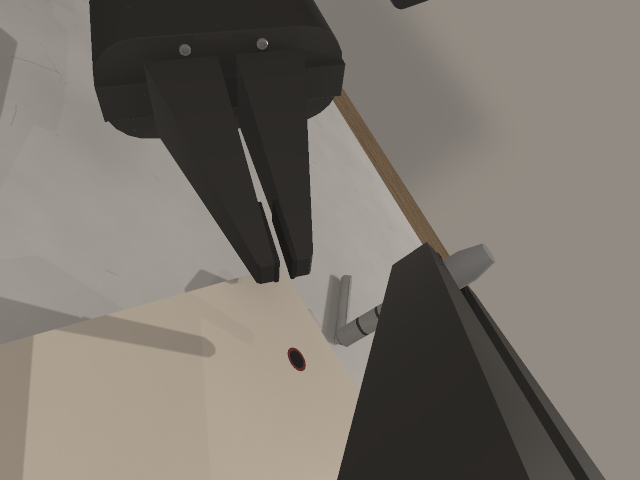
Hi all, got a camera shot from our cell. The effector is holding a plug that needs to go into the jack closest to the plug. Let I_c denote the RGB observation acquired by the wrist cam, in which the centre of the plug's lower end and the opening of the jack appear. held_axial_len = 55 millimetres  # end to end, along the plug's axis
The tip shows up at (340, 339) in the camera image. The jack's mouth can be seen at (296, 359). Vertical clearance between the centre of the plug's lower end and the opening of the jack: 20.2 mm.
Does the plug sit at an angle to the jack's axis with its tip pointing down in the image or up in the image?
Up

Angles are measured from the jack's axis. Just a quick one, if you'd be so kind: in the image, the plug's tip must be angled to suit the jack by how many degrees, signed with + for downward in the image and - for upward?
+2°

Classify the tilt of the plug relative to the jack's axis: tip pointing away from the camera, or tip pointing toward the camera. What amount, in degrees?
Away, 1°

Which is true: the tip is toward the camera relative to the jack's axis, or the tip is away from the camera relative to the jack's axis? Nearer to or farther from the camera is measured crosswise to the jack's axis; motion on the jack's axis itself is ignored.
Toward

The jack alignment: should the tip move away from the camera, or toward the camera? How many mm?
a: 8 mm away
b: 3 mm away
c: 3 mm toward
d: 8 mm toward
b
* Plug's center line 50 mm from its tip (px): (474, 261)
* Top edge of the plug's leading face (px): (337, 333)
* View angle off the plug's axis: 61°
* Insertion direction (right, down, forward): [-0.74, 0.55, 0.39]
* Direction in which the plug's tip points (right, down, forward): [-0.74, 0.52, 0.42]
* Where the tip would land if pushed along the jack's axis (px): (296, 367)
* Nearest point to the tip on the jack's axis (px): (340, 331)
